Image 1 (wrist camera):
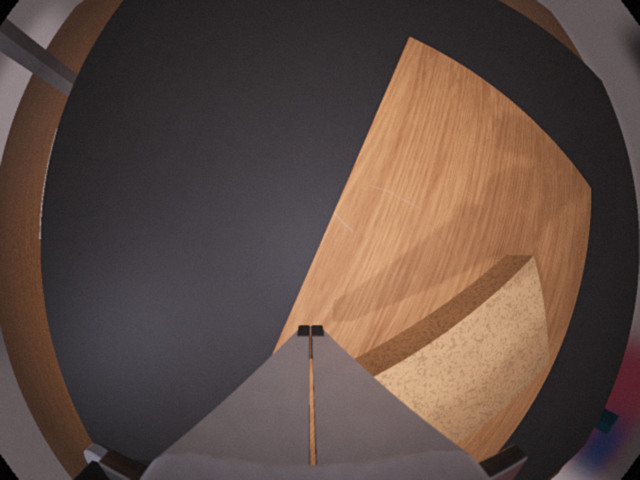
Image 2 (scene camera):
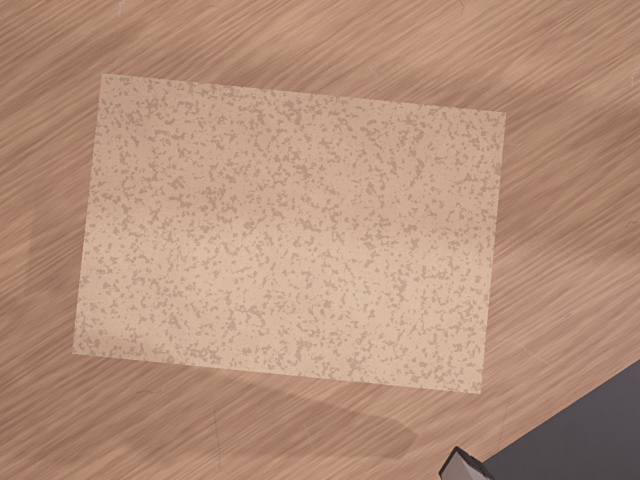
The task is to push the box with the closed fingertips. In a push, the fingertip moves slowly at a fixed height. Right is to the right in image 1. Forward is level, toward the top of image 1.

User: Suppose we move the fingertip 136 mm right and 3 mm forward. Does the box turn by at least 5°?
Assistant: Yes.
